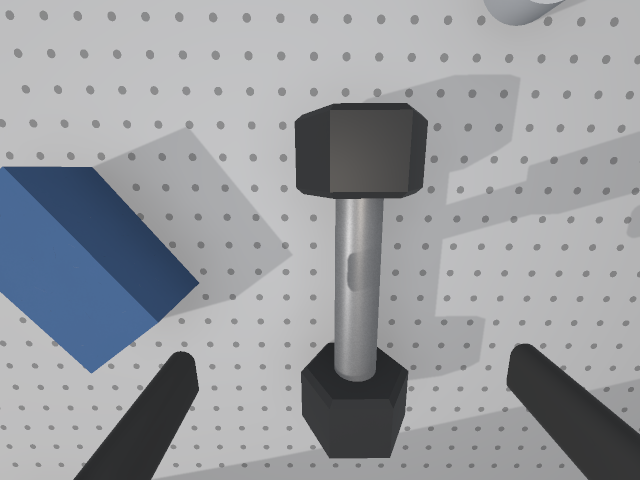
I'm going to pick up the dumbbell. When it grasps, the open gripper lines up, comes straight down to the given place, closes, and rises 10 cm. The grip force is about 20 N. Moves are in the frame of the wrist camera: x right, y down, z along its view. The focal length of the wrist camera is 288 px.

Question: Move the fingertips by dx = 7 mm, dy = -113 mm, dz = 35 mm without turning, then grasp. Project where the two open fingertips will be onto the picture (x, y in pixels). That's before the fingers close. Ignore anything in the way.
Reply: (243, 96) and (472, 91)

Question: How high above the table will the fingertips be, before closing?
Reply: 25 mm

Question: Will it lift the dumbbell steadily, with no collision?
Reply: No

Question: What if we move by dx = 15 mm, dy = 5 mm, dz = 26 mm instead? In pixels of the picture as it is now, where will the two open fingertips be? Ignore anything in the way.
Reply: (258, 355) and (502, 350)

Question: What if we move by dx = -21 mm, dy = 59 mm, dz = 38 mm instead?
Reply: (188, 459) and (412, 454)
